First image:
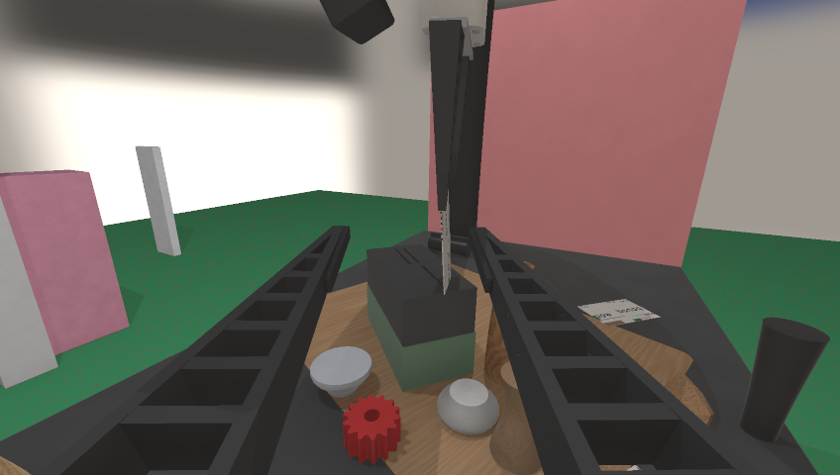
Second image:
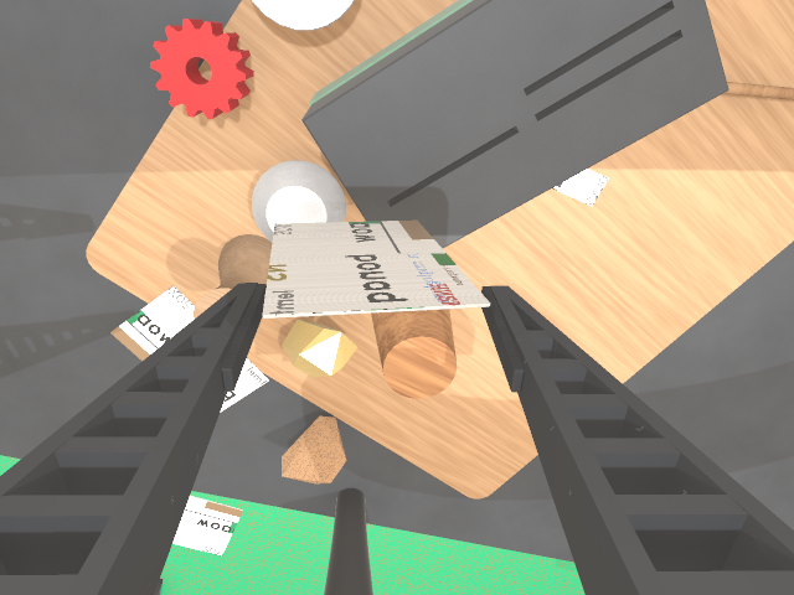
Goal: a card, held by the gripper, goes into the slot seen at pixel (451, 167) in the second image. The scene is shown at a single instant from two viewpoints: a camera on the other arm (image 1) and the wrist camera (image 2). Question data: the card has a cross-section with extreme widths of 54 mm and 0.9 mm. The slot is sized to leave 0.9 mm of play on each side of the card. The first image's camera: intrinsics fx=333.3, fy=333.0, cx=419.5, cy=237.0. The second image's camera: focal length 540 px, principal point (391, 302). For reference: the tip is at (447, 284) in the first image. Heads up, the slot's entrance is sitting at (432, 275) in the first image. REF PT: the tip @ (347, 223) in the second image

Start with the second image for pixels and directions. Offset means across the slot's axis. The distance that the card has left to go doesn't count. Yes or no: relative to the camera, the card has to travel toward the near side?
Yes
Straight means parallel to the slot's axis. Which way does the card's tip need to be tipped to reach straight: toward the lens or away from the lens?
Toward the lens, by 3.0°.
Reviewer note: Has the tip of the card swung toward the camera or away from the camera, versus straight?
The tip has swung 3.0° away from the camera.
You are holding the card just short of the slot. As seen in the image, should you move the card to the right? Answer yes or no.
Yes
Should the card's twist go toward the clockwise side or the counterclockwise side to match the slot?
counterclockwise
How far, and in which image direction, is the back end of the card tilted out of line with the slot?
7.5° to the right
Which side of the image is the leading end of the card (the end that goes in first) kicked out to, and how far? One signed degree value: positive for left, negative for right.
7.5°
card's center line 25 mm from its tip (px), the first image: (446, 256)
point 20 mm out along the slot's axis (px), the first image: (432, 256)
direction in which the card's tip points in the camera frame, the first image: [0.05, 0.99, 0.15]
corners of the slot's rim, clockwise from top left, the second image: (386, 201), (516, 125), (519, 132), (390, 207)
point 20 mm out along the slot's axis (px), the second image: (459, 180)
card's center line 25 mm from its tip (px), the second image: (354, 240)
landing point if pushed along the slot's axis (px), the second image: (348, 215)
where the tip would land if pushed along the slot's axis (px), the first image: (447, 294)
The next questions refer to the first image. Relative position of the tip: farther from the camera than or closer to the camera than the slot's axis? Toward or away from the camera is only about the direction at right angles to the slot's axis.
closer
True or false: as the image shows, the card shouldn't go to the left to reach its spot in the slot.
False
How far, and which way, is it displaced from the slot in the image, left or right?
14.6 mm right
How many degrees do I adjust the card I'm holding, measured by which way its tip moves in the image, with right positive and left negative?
-3.9°
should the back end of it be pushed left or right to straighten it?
right
